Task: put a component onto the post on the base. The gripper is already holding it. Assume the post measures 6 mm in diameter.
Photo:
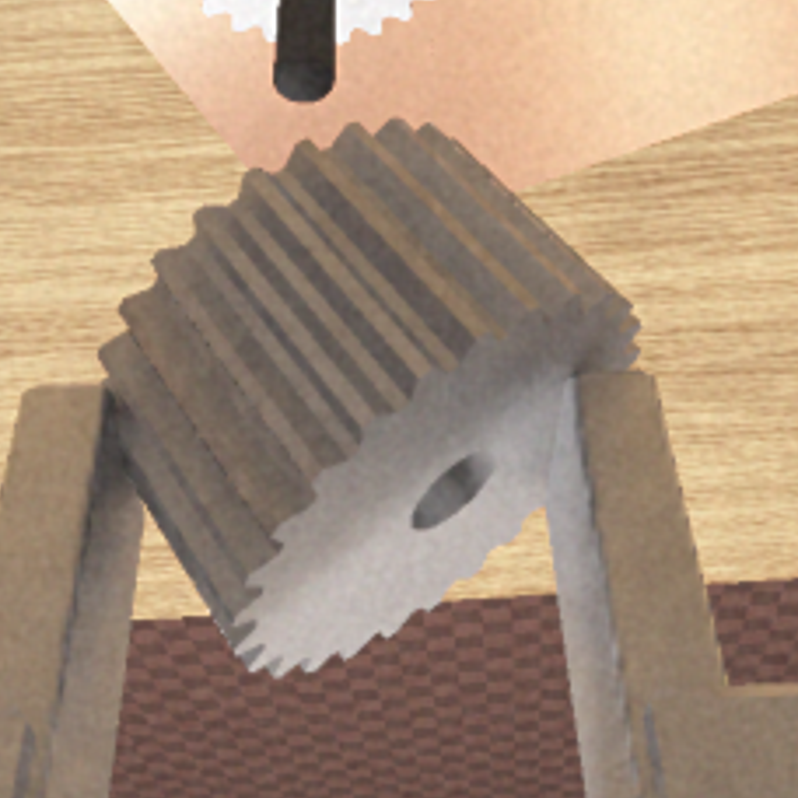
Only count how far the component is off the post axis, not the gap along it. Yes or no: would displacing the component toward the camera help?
Yes

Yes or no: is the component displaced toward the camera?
No

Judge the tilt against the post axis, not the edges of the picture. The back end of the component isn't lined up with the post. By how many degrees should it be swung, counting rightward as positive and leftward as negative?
-35°

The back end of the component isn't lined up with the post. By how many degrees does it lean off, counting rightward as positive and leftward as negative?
+35°
